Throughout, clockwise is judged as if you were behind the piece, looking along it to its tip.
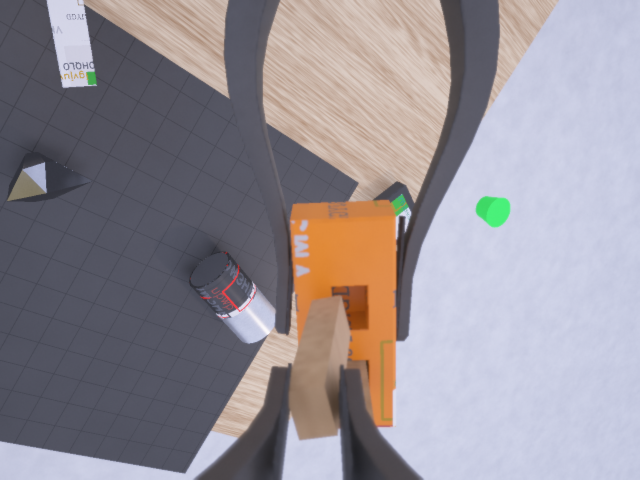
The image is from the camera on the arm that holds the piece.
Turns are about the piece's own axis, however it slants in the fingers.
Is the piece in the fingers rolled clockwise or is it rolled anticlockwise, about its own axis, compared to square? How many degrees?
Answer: Anticlockwise, 15°
